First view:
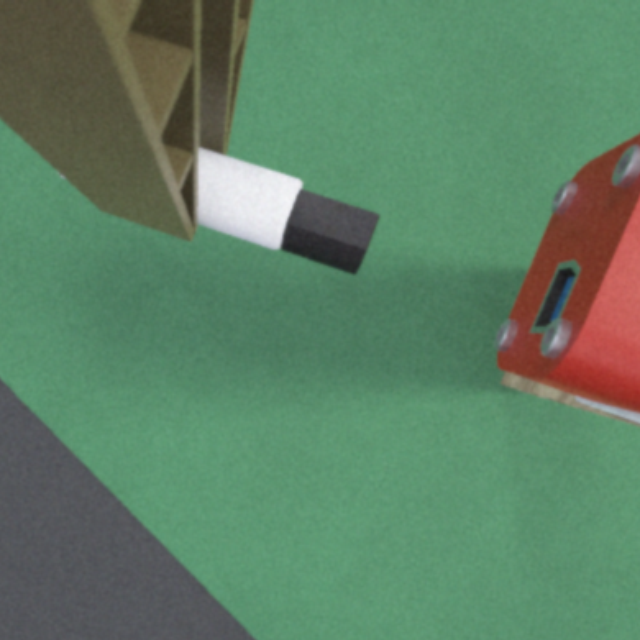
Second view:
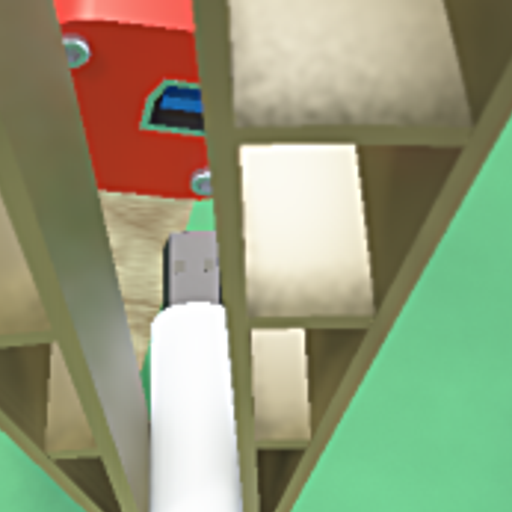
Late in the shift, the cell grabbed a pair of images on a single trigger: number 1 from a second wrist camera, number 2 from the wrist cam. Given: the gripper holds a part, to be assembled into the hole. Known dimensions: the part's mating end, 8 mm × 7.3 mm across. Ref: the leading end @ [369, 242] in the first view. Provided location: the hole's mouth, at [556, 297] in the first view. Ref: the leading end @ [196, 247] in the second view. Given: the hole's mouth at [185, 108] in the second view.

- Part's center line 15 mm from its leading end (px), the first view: [271, 209]
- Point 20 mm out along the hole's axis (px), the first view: [419, 251]
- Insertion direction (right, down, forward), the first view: [0.93, 0.35, -0.13]
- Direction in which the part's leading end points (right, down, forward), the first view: [0.93, 0.35, -0.15]
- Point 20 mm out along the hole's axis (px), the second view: [185, 211]
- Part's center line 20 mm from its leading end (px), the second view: [196, 383]
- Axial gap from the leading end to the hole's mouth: 27 mm
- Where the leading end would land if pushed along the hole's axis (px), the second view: [195, 103]
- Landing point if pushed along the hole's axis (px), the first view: [556, 304]
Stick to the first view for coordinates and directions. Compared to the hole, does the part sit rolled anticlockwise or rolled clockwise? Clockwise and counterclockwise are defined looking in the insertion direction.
Anticlockwise
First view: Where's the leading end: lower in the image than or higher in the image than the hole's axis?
Lower
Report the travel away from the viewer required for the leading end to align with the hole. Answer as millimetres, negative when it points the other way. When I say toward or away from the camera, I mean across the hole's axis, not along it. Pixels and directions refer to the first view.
1
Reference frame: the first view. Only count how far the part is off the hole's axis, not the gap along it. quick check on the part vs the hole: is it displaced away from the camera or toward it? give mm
toward the camera, 1 mm
